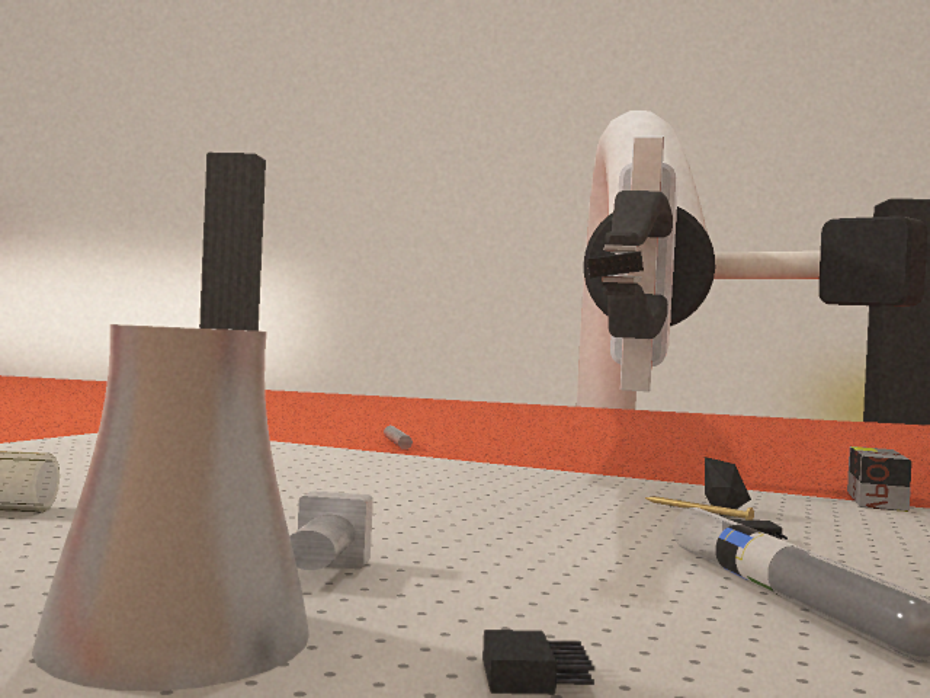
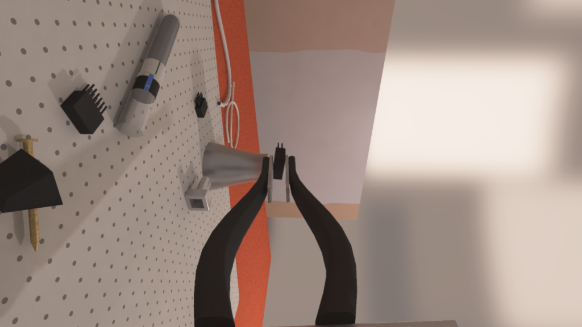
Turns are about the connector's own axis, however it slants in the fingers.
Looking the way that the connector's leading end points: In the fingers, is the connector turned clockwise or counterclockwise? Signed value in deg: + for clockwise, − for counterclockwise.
10.0

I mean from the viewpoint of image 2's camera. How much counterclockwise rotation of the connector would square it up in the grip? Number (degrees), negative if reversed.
10.0

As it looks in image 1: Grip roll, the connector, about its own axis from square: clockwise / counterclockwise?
Counterclockwise

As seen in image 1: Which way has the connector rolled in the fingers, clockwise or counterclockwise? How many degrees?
10.0° counterclockwise
